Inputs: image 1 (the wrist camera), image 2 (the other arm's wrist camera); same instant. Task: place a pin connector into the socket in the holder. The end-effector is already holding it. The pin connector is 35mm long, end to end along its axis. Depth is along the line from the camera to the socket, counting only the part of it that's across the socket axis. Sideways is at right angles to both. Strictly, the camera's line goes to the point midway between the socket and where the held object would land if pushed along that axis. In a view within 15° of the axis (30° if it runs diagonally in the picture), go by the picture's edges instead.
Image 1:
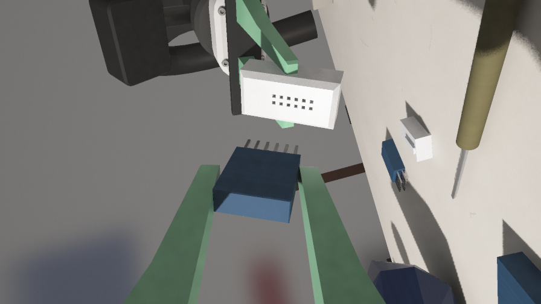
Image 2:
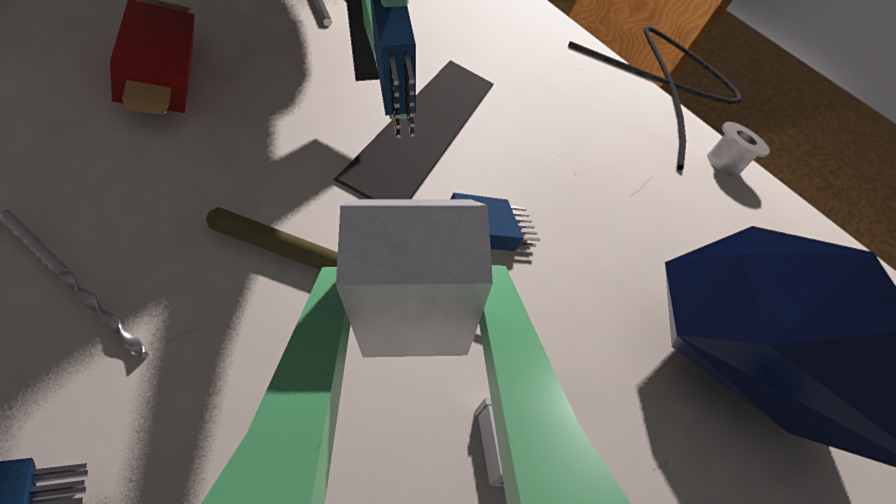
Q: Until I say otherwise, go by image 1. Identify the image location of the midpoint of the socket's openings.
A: (292, 102)
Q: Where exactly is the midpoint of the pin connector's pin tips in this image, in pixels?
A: (272, 147)
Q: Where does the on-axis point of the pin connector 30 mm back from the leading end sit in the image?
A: (254, 196)
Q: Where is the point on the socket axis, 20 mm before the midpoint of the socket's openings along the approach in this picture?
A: (280, 125)
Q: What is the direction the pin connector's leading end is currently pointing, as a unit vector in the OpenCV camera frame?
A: [0.18, -0.48, 0.86]
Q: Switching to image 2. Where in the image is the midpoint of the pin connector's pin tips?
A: (404, 110)
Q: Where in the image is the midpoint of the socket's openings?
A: (412, 255)
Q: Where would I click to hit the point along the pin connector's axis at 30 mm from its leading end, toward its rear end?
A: (389, 26)
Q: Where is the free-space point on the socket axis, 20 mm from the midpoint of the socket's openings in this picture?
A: (411, 172)
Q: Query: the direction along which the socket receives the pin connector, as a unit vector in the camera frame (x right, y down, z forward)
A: [0.03, 0.91, -0.41]
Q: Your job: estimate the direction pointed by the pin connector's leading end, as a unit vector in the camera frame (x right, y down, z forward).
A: [0.18, 0.86, -0.48]
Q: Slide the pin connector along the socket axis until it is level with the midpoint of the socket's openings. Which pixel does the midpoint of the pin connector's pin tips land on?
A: (404, 259)
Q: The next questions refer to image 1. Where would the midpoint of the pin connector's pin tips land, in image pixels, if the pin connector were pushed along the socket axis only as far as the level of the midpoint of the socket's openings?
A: (295, 99)
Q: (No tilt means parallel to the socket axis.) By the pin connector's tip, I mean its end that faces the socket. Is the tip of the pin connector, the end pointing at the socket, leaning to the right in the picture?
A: No
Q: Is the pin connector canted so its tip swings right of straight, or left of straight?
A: Left
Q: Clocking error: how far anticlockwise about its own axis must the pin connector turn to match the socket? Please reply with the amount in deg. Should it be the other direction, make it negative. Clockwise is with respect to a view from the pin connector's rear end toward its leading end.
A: 0
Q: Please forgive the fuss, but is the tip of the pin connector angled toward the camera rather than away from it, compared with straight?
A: No
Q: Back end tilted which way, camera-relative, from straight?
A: Toward the camera.
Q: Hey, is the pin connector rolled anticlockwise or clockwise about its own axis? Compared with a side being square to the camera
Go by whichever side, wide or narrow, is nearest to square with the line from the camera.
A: Anticlockwise
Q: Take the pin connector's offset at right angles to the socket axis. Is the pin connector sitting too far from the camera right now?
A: No
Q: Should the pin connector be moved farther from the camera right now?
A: Yes
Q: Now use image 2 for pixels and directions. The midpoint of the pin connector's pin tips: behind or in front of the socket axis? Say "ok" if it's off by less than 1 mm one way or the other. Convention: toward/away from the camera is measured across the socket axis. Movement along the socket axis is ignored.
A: Behind
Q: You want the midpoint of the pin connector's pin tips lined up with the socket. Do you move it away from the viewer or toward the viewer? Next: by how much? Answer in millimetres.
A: Toward, 1.6 mm
